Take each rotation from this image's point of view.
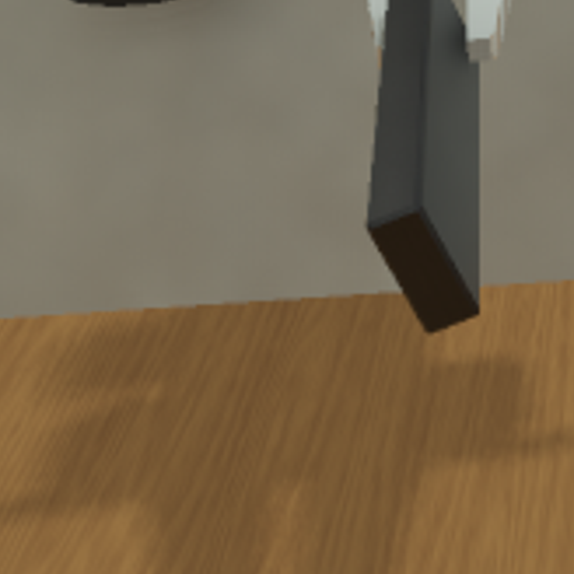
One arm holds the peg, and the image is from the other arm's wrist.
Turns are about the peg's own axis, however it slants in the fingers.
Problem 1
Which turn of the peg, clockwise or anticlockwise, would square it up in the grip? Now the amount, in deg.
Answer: 19 degrees clockwise
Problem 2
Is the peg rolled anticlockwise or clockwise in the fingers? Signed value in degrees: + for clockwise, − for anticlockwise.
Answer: -19
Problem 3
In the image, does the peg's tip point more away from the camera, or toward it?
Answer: toward
